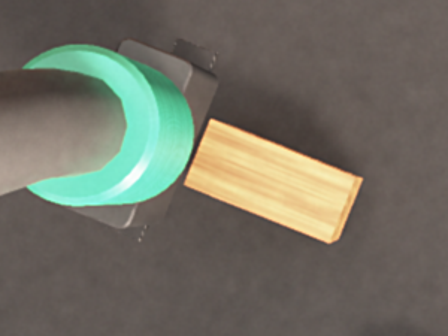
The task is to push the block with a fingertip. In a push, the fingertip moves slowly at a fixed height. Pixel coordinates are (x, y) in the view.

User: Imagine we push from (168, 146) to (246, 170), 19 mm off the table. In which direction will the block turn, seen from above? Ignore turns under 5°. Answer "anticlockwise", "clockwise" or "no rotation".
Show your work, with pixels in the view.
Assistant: In the view, it goes mostly right.
The center of mass is at (276, 181).
The push's line passes through the center of mass.
Pushing right, through the center of mass, slides it with almost no turn.
Answer: no rotation
